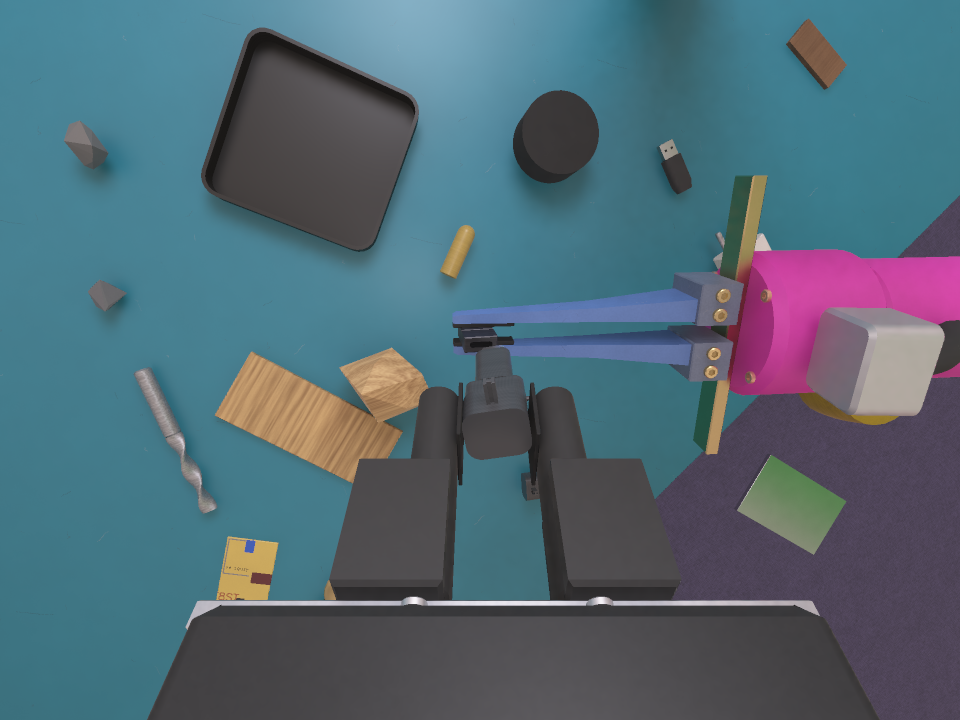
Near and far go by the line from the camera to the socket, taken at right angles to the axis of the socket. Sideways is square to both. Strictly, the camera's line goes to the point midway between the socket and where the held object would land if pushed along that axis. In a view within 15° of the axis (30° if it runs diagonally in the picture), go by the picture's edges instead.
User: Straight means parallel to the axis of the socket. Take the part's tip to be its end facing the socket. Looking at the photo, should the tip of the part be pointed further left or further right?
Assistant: It should be pointed further left.
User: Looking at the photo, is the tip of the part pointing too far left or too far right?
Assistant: It's pointing too far right.
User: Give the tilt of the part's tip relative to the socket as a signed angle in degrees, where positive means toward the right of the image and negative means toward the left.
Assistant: +11°
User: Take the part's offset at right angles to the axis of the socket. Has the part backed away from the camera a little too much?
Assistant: Yes
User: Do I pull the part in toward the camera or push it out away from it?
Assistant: Pull it in toward the camera, 3.2 mm.
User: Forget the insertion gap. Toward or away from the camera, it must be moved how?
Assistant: Toward the camera
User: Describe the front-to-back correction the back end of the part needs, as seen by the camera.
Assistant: Leaning toward the camera
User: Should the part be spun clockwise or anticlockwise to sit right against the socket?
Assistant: clockwise
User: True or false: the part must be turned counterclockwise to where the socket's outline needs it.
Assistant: False
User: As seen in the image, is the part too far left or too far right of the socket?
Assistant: Too far right
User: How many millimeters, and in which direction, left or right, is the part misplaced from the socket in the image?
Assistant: 3.3 mm, right
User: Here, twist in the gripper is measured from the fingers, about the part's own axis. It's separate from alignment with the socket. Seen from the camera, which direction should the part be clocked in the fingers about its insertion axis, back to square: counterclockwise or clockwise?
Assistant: clockwise
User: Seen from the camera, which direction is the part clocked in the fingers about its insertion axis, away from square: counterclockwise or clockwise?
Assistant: counterclockwise
